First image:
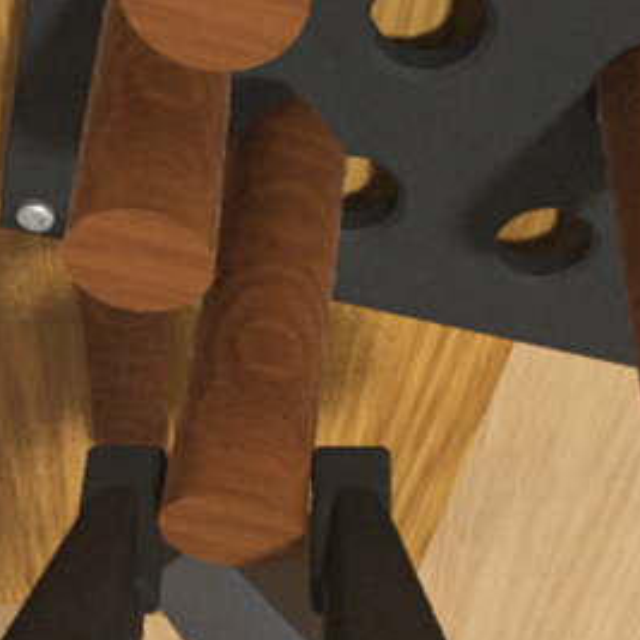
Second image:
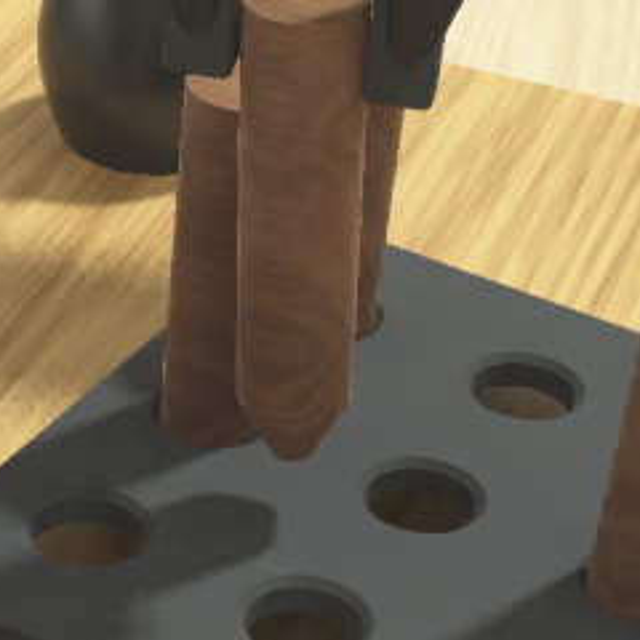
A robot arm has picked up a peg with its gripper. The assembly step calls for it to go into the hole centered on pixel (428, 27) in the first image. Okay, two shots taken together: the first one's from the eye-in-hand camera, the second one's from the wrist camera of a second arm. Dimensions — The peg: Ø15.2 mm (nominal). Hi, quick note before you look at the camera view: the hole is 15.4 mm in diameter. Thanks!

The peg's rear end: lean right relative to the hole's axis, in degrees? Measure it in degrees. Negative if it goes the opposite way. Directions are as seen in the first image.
-4
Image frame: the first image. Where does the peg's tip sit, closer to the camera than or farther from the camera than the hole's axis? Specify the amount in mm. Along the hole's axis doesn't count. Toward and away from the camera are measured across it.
Farther, 7.0 mm
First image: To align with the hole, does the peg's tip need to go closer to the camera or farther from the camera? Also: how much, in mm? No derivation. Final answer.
Closer, 7.0 mm
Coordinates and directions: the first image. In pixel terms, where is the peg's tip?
[294, 113]
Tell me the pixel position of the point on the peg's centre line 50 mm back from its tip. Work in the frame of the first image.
[247, 425]
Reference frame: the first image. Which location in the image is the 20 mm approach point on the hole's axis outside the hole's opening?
[434, 133]
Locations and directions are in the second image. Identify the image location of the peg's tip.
[291, 450]
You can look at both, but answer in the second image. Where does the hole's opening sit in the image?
[421, 494]
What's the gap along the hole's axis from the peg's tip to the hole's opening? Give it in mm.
8.3 mm
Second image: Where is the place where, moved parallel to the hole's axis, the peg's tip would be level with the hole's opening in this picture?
[285, 500]
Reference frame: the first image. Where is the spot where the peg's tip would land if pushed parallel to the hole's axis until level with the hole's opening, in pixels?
[296, 71]
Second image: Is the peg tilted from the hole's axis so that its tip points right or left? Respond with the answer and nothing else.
Right
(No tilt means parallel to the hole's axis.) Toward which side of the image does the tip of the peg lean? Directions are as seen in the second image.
Right
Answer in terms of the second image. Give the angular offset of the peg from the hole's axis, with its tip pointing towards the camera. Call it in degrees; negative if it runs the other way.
0
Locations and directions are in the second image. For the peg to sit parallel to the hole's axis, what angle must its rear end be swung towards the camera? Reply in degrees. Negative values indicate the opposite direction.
0
